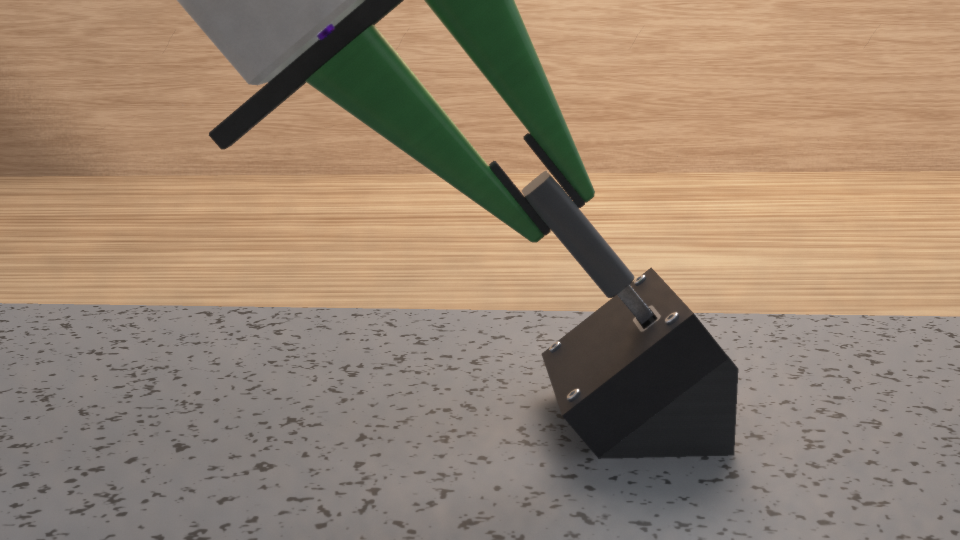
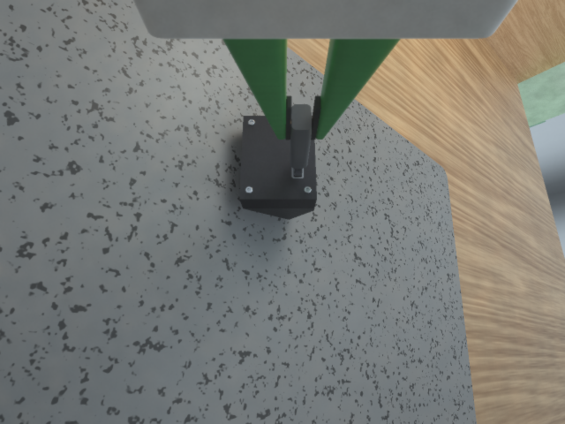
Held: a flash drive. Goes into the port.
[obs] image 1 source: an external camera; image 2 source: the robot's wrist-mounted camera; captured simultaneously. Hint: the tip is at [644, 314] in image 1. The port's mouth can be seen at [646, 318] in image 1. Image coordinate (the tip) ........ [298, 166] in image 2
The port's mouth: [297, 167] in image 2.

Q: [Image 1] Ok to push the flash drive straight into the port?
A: Yes. It's lined up and straight, so slide it straight in.
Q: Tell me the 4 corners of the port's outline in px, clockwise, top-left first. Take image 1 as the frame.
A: [635, 318], [649, 307], [658, 318], [643, 329]
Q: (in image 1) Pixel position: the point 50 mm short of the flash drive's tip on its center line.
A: [536, 184]
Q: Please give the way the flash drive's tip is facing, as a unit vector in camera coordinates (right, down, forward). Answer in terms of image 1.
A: [0.64, 0.74, 0.20]
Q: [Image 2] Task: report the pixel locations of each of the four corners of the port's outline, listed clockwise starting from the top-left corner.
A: [293, 158], [301, 158], [302, 177], [293, 177]
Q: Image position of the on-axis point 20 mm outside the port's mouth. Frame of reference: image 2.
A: [299, 151]
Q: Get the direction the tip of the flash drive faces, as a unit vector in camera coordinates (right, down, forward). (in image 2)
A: [0.01, 0.32, 0.95]
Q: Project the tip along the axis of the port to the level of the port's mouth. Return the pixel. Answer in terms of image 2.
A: [297, 167]
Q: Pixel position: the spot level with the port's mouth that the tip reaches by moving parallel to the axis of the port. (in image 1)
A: [647, 318]
